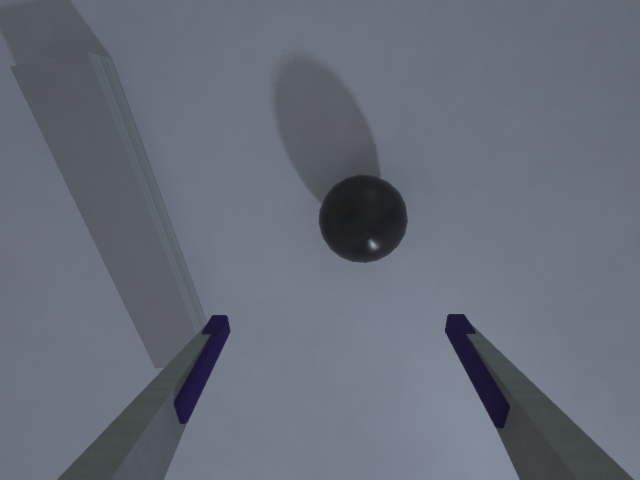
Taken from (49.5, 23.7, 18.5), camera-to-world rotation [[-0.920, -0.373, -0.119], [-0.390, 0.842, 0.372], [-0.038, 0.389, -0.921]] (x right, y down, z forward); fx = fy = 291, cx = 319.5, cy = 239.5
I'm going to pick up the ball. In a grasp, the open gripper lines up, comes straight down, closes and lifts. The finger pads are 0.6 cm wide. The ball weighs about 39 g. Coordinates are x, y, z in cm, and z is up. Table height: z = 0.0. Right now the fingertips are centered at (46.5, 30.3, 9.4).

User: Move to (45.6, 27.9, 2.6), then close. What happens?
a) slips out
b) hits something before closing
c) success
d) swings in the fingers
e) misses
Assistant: c

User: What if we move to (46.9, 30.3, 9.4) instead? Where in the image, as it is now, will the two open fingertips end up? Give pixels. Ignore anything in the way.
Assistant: (219, 320) and (436, 319)

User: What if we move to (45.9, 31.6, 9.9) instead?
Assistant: (230, 359) and (443, 360)
